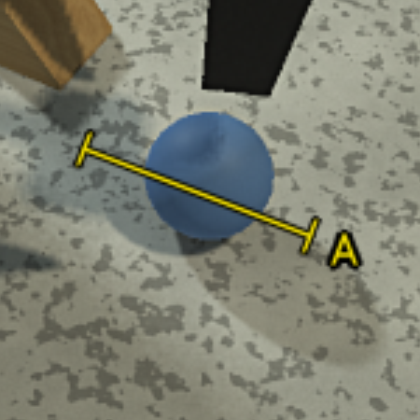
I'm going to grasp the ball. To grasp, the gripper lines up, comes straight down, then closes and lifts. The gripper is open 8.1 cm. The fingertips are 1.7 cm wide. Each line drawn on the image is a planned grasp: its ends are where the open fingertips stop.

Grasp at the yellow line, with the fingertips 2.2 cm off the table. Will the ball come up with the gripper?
Yes.
